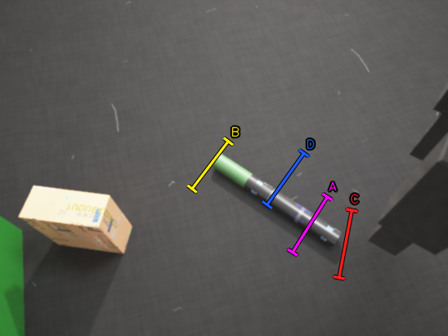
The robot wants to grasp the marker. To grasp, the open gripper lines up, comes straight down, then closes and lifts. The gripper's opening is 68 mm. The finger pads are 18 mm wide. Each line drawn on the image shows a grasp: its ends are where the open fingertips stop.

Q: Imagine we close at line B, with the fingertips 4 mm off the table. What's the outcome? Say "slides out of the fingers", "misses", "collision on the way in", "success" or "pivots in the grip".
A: success
